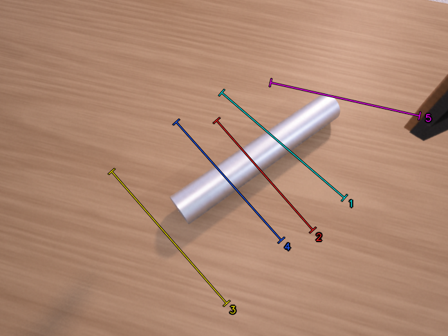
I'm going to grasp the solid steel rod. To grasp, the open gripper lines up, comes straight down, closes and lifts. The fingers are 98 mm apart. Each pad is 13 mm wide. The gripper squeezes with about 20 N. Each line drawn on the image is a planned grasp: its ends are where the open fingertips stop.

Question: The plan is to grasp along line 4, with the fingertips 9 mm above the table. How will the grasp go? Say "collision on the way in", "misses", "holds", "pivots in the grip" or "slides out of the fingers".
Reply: holds
